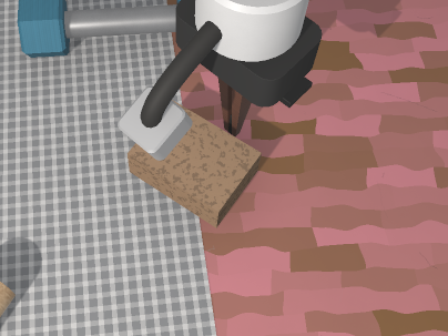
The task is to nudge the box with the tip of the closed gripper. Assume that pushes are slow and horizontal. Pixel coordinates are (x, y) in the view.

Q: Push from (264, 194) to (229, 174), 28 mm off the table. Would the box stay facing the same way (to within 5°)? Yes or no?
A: Yes
